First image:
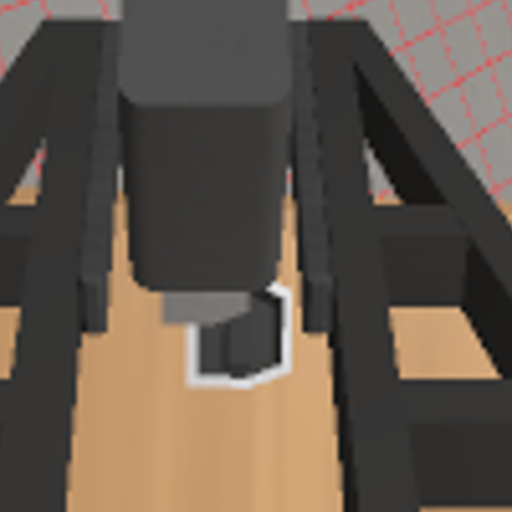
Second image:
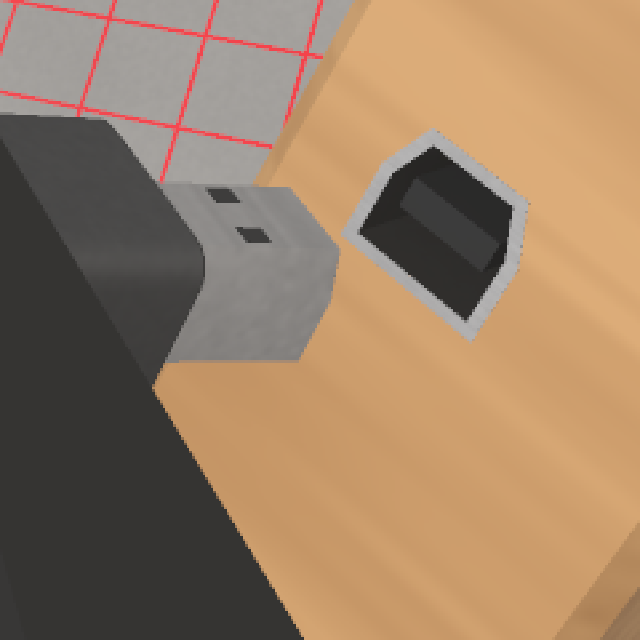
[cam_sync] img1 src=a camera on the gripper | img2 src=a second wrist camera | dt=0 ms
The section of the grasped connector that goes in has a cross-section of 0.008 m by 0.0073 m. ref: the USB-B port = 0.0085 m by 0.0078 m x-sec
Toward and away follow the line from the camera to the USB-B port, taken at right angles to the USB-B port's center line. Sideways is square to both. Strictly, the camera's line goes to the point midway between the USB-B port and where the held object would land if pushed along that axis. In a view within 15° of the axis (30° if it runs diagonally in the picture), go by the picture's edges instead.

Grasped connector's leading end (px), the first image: (204, 282)
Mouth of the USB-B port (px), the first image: (240, 329)
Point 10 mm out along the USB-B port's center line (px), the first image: (245, 321)
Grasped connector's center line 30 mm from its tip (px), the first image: (204, 94)
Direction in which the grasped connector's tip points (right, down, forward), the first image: [0.00, 0.64, 0.77]
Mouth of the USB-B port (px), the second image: (441, 226)
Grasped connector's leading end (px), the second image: (292, 267)
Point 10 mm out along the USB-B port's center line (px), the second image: (352, 259)
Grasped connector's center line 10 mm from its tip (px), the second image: (150, 264)
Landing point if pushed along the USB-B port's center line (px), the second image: (373, 237)
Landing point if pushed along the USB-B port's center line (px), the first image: (202, 291)
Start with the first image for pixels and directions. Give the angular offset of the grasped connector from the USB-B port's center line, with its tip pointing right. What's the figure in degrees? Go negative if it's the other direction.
1
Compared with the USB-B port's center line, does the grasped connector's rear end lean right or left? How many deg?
Left, 1°
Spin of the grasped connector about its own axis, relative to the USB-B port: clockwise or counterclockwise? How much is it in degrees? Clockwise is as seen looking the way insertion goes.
Counterclockwise, 1°
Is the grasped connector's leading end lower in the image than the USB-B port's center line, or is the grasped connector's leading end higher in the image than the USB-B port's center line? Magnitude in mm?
Higher, 3 mm
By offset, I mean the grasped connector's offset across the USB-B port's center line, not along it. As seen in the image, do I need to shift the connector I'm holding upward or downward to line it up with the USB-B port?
downward
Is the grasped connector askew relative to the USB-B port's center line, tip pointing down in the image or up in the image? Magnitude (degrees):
Down, 21°
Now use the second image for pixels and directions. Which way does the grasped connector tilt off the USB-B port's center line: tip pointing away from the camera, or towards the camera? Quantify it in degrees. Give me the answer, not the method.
Towards, 13°
